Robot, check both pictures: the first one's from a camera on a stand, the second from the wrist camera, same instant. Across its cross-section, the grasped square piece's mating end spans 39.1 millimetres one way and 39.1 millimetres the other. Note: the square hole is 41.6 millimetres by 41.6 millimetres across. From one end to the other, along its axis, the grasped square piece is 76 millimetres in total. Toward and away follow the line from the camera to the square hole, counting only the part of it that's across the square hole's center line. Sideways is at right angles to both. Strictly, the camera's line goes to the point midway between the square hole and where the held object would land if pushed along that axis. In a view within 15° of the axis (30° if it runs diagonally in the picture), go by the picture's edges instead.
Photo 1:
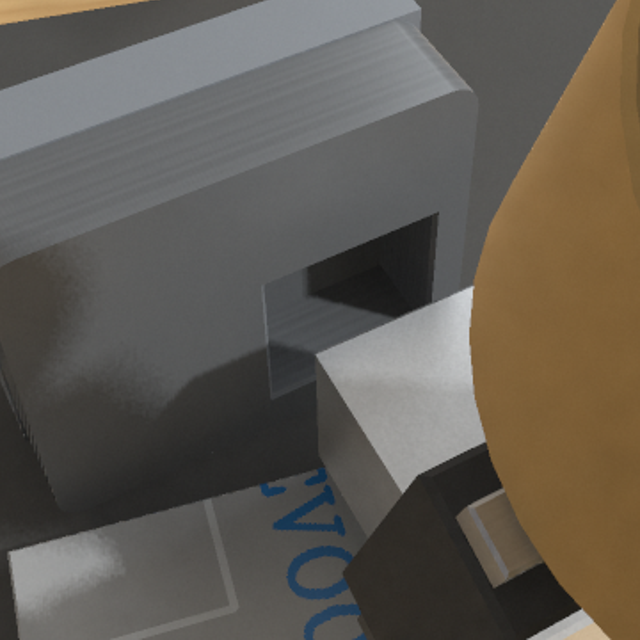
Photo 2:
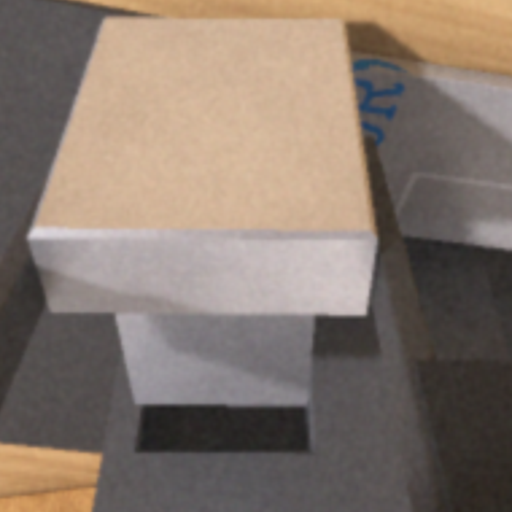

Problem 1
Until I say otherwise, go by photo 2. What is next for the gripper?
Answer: It's lined up and straight, so guide it straight in.
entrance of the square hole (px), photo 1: (352, 309)
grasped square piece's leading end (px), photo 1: (393, 368)
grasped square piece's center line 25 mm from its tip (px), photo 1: (453, 456)
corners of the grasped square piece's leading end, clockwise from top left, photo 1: (318, 351), (471, 285), (459, 382), (320, 446)
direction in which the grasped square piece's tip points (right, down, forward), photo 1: [-0.47, -0.66, 0.59]
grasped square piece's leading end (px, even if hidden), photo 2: (226, 320)
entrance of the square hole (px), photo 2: (229, 356)
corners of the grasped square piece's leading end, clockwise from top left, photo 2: (163, 252), (296, 252), (301, 401), (141, 400)
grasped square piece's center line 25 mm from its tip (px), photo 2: (223, 261)
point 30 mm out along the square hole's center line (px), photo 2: (225, 293)
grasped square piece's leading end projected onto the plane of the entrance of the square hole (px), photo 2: (228, 357)
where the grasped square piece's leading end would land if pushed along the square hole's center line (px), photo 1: (352, 308)
